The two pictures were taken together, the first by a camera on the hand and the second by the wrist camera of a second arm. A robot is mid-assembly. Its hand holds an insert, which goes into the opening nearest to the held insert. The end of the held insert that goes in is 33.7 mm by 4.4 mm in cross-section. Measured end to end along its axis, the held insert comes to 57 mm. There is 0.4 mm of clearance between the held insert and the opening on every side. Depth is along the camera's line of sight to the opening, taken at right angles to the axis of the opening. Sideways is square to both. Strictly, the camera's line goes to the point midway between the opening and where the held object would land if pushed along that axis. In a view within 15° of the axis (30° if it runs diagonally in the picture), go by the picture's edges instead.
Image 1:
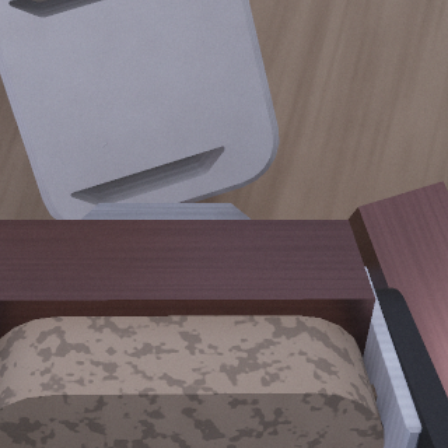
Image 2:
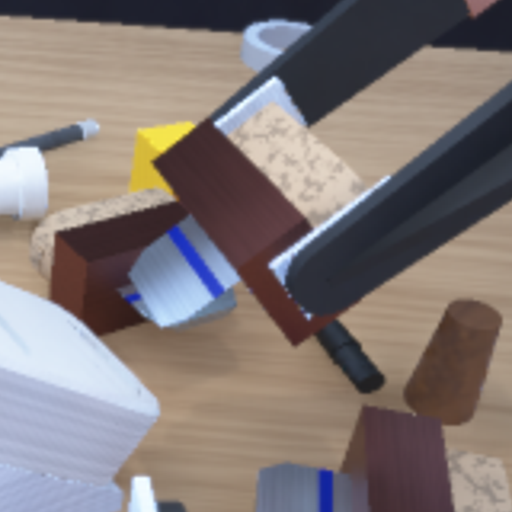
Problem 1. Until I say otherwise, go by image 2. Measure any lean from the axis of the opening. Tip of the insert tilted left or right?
Left
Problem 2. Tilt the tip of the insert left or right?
Right
